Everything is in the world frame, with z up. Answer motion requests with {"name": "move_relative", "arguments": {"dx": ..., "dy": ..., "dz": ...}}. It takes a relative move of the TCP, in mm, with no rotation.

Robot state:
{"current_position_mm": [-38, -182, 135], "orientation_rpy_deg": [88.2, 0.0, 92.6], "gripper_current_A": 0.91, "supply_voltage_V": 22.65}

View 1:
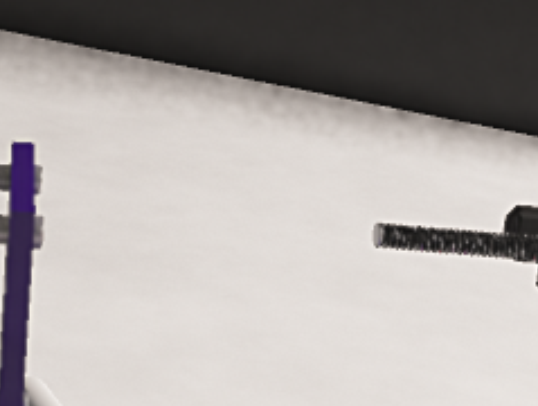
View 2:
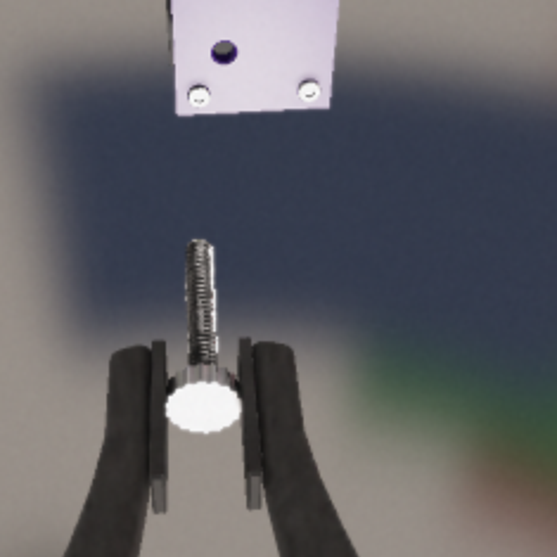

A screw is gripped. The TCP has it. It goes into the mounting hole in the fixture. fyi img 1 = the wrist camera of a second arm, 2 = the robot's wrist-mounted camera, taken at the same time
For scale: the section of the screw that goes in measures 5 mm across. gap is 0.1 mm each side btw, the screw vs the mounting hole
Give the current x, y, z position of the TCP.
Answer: [-38, -182, 135]
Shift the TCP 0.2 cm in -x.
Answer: {"name": "move_relative", "arguments": {"dx": -2, "dy": 0, "dz": 0}}
